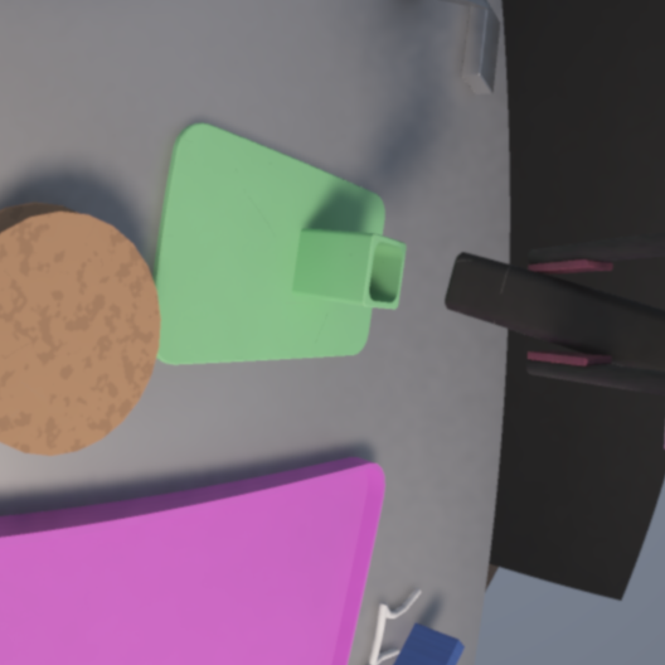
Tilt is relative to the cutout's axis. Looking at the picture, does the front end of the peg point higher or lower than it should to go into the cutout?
higher

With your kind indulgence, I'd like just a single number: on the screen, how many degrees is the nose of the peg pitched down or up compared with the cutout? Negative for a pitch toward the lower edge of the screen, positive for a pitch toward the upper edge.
+8.4°

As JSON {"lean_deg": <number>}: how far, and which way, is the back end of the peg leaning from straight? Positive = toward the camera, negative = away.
{"lean_deg": -1.8}

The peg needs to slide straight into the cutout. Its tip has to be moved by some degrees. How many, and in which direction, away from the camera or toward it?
1.8 degrees, away from the camera.

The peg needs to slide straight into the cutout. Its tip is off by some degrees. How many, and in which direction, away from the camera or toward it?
1.8 degrees, toward the camera.
